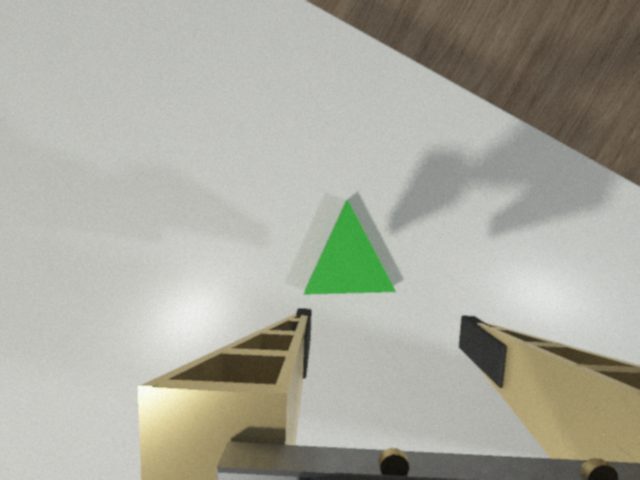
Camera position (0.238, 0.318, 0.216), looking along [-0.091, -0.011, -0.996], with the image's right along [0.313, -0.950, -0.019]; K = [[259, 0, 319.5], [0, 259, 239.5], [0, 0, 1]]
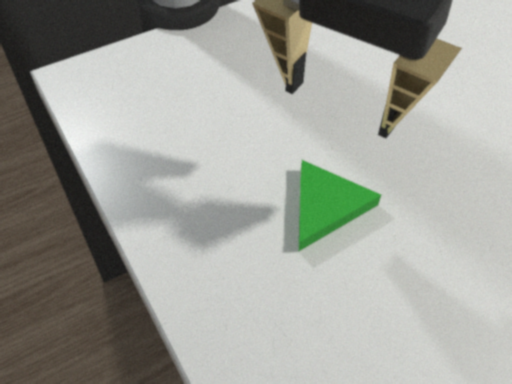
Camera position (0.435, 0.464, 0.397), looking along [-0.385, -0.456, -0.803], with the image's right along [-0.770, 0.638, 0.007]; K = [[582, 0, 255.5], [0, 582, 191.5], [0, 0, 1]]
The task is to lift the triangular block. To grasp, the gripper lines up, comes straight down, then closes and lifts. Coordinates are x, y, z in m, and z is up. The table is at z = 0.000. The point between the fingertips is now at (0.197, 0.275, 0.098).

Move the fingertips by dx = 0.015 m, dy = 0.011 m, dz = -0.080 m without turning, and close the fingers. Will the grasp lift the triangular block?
No.
